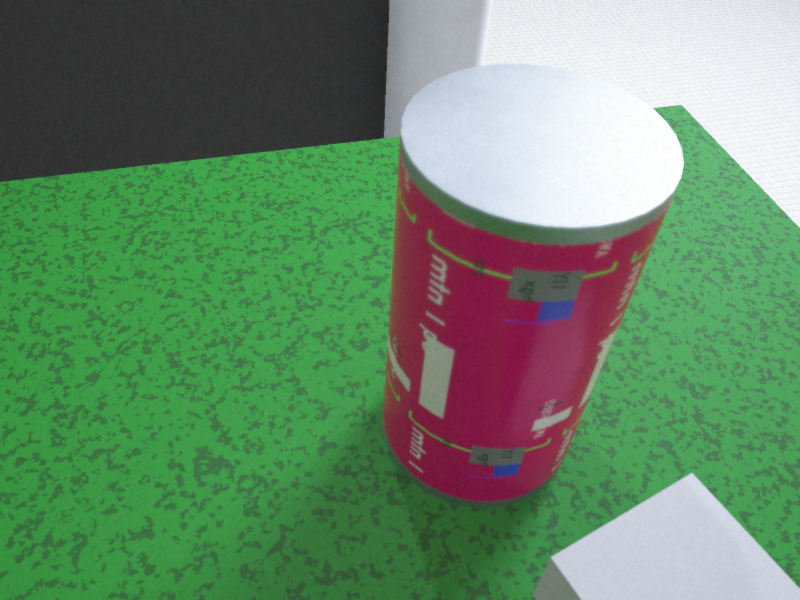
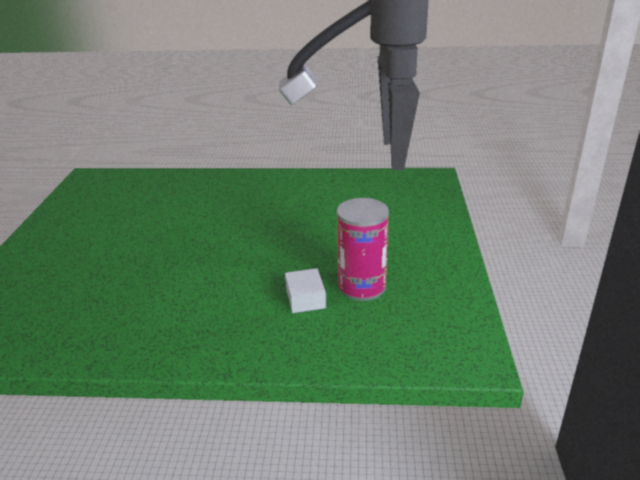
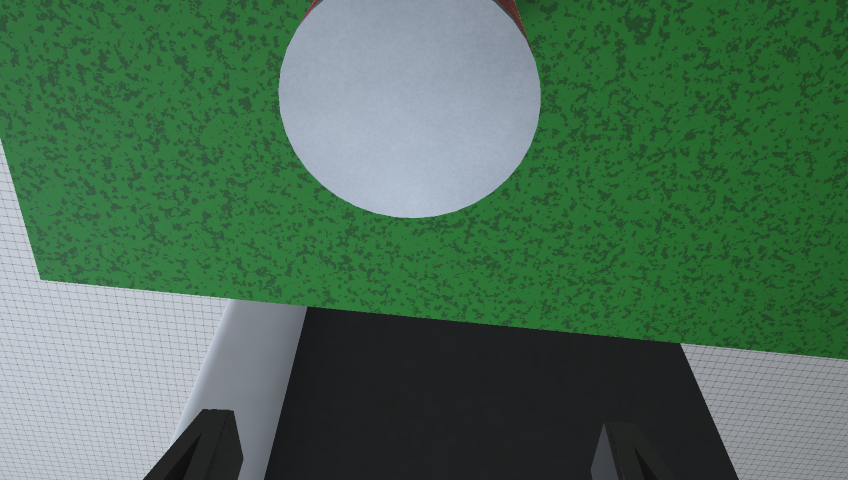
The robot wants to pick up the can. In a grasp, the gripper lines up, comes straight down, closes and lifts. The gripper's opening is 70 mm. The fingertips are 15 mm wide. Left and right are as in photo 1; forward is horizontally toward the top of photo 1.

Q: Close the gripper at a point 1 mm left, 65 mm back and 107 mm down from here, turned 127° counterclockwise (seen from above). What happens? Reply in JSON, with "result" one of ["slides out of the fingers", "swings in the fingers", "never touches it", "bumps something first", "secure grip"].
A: {"result": "slides out of the fingers"}
